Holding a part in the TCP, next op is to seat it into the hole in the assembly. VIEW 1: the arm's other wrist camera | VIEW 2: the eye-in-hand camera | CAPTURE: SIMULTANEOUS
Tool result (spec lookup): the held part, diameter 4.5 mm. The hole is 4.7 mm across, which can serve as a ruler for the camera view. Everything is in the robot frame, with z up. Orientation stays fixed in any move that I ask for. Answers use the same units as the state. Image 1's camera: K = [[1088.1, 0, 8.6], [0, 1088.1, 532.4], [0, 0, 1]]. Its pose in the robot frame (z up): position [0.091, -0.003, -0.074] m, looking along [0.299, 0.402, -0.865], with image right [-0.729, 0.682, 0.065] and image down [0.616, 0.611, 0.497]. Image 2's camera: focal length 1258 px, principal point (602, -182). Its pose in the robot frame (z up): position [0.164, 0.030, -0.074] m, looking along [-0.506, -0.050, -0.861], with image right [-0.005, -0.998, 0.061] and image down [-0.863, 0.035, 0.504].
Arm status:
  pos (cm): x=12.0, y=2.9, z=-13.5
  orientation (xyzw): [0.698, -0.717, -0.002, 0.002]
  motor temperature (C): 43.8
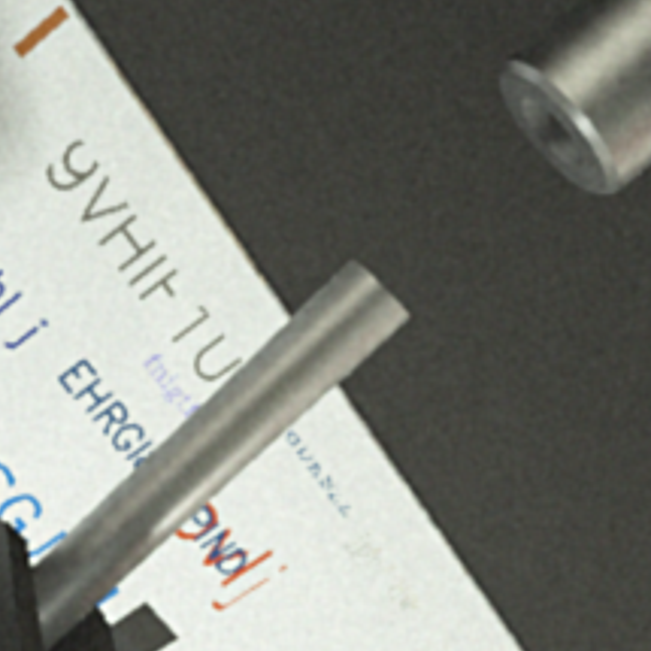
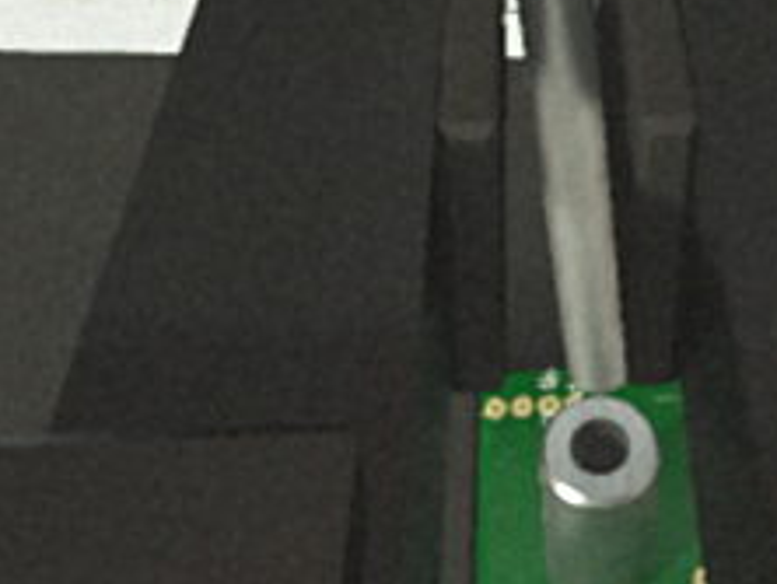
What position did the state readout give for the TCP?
x=12.0, y=2.9, z=-13.5
